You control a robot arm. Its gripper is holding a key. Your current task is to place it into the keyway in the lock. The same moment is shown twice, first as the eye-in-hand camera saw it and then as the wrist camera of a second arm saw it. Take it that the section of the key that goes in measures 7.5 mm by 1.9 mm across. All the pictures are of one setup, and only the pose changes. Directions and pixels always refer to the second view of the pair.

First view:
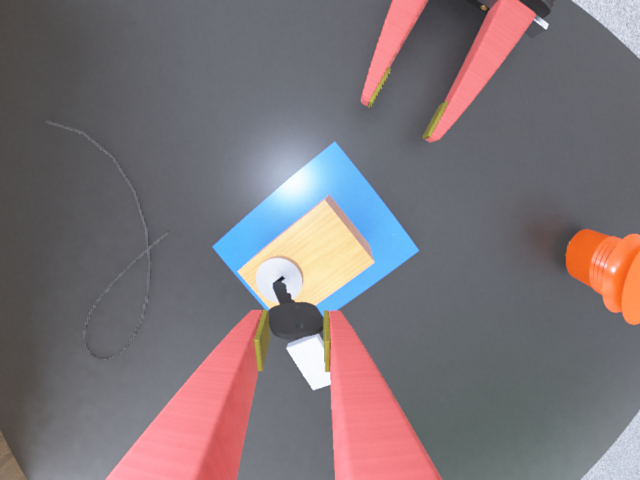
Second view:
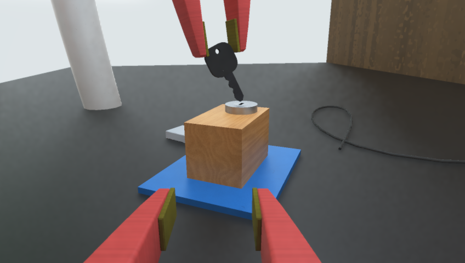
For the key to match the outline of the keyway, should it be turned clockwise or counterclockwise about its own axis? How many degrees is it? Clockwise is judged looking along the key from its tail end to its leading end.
counterclockwise, 39°
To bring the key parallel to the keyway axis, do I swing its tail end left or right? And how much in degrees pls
right, 25°
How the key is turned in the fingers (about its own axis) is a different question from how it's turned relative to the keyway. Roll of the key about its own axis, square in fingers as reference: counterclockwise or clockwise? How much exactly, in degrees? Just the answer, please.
clockwise, 1°
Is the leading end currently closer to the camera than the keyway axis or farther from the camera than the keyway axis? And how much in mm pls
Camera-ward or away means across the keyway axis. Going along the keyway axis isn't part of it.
0 mm
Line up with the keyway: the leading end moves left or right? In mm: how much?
0 mm
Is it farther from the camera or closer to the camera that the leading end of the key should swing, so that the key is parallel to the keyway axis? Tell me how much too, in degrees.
closer, 5°
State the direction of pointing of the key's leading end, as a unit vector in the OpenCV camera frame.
[0.43, 0.84, 0.32]
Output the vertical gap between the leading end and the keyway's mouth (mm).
3 mm

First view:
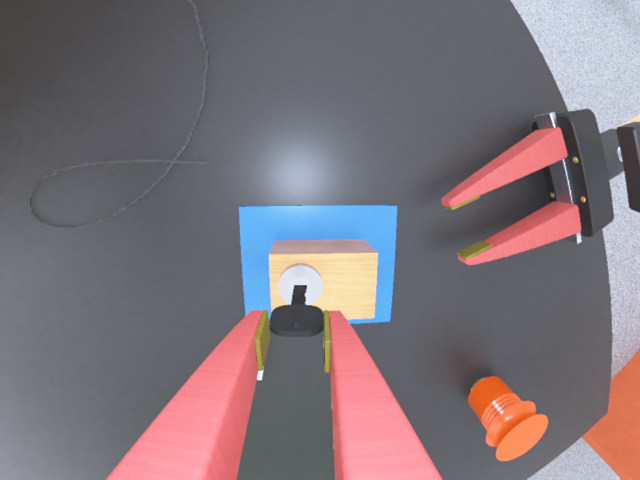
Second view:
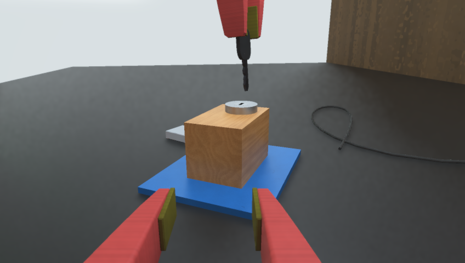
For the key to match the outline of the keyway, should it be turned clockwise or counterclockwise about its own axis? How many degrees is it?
0°
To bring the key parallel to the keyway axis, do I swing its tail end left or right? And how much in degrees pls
right, 4°
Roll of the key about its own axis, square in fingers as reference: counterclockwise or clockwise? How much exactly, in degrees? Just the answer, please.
0°
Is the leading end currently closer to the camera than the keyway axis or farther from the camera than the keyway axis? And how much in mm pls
closer, 1 mm
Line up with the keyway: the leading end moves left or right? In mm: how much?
left, 4 mm
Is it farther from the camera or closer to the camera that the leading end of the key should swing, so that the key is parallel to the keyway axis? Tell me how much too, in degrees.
farther, 5°
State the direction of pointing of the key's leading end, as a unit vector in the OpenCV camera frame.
[0.06, 0.98, 0.20]
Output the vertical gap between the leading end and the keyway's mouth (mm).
11 mm

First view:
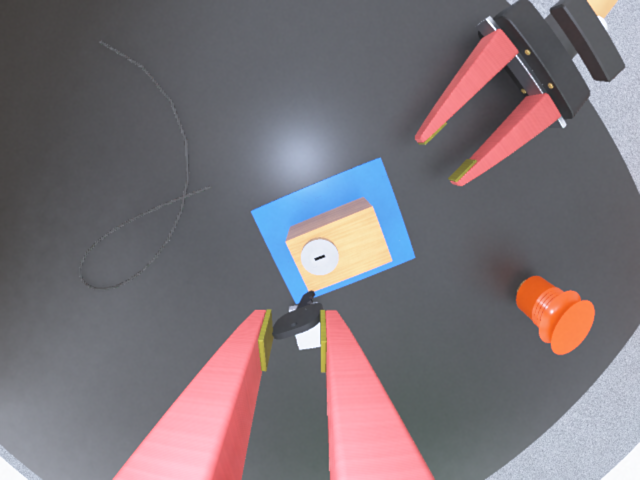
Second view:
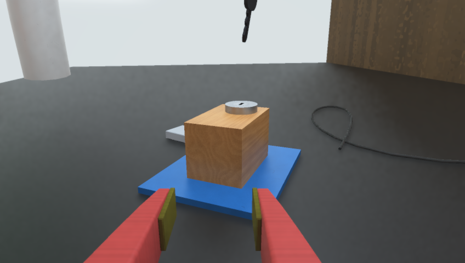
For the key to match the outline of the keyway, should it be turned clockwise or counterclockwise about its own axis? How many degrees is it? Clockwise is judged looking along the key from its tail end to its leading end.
clockwise, 2°
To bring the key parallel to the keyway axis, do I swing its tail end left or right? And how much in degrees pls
left, 9°
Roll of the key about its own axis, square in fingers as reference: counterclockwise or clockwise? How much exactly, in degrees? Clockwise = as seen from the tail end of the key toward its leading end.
counterclockwise, 24°
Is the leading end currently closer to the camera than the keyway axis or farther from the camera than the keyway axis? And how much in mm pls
farther, 7 mm
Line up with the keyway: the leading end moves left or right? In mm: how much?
left, 2 mm
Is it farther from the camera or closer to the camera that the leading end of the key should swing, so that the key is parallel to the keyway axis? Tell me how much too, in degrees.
farther, 3°
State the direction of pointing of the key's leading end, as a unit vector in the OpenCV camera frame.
[-0.16, 0.96, 0.24]
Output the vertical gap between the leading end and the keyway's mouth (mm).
50 mm
